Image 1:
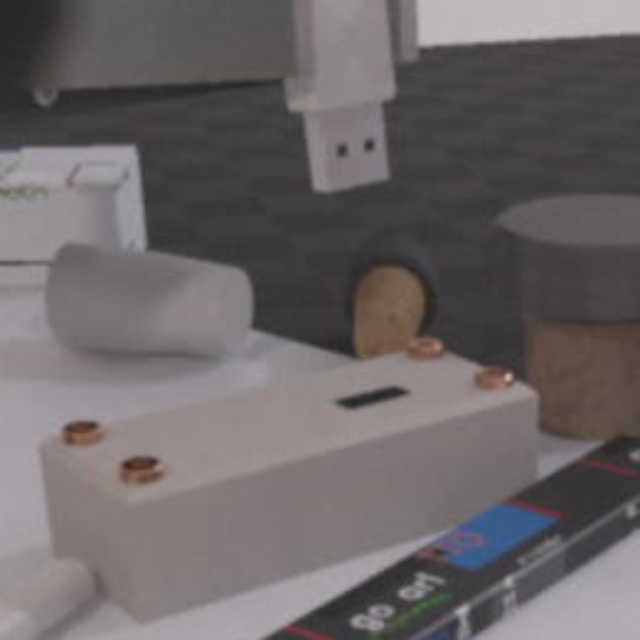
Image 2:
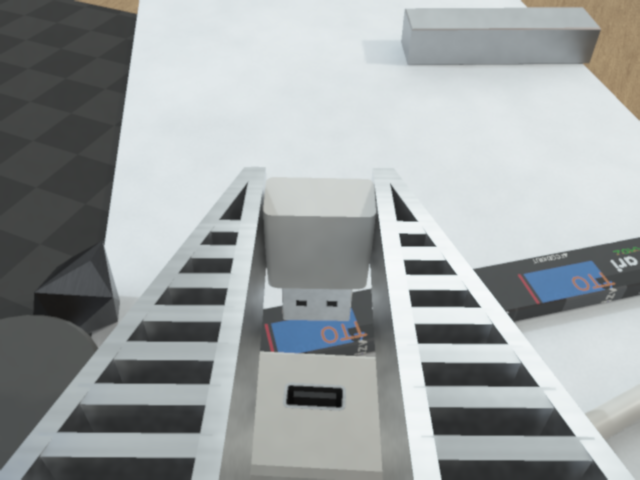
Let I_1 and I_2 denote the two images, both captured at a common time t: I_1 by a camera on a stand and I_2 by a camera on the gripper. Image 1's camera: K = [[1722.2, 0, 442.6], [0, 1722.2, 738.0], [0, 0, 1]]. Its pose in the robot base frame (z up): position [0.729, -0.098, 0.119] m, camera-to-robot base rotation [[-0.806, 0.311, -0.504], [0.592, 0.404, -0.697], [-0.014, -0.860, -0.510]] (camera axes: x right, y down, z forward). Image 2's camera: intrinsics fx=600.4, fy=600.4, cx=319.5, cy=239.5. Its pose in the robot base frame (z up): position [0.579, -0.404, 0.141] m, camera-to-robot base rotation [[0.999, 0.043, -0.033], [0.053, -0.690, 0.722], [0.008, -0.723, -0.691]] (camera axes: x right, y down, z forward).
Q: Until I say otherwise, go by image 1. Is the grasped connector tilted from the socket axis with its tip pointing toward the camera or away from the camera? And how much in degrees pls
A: toward, 5 degrees
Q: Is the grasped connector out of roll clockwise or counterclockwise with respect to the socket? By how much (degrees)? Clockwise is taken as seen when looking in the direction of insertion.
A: counterclockwise, 3 degrees
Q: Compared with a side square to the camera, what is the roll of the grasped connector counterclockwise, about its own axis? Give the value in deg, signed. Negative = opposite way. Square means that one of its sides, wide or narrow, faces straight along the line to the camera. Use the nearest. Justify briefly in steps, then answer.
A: Across its tip, its midline runs from (321, 191) to (381, 178)
Square to the camera, that would run from (314, 189) to (389, 180)
So it's rolled about 35° counterclockwise
Answer: +35
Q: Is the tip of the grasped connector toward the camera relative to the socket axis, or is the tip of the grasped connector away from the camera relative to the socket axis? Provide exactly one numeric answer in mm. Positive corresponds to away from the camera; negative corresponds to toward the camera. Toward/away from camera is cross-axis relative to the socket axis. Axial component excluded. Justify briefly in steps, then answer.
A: Image 1: tip at (351, 184), socket at (373, 397)
Image 2: tip at (316, 310), socket at (314, 396)
Let g be the gap along the axis, d the offset away from image 1's camera, and s the offset to the right in image 1
s ≈ -2.2 mm
In image 1 it looks 33.2 mm out along the axis: 0.94 g + 0.33 d = 33.2
In image 2 it looks 15.2 mm out along the axis: 0.52 g - 0.68 d + 0.51 s = 15.2
Solving: g = 34.5 mm, d = 2.4 mm
Answer: +2.4
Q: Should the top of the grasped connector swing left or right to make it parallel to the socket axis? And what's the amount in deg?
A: right, 4 degrees
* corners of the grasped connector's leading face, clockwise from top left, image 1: (312, 190), (373, 177), (390, 179), (329, 192)
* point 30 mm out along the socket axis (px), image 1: (366, 216)
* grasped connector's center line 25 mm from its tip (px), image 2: (319, 219)
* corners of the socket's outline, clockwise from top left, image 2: (287, 385), (343, 387), (342, 408), (285, 405)
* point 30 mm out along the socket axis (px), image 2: (314, 311)
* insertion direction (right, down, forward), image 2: [-0.01, 0.72, 0.69]
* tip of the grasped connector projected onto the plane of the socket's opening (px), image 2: (315, 409)
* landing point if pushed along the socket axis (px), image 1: (360, 392)
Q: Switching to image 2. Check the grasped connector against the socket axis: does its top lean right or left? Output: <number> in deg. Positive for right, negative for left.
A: +1
